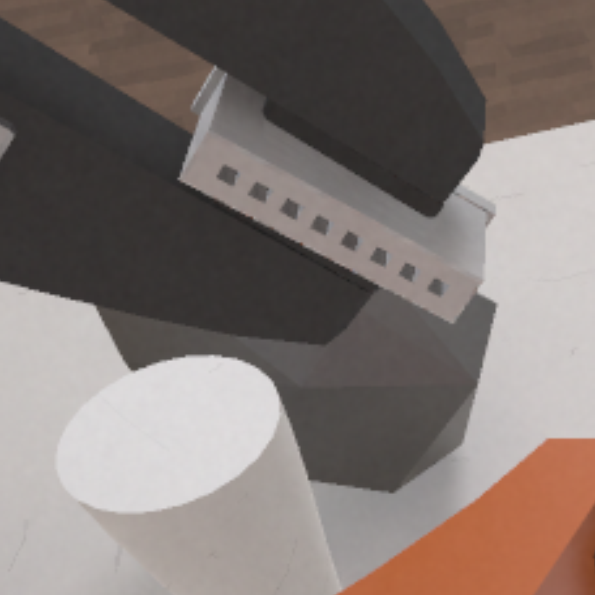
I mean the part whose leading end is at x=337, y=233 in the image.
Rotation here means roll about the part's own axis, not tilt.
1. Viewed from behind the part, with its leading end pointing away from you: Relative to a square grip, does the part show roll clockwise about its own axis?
Yes
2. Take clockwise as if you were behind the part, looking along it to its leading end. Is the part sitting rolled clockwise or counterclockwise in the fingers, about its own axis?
Clockwise
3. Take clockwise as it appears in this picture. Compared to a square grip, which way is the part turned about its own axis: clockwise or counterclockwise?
Counterclockwise
